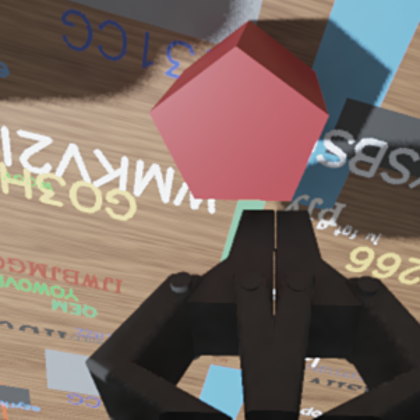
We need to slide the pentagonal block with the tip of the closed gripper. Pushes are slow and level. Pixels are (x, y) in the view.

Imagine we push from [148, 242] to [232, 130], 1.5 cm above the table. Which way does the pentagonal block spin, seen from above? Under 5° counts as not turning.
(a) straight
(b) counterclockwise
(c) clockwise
a
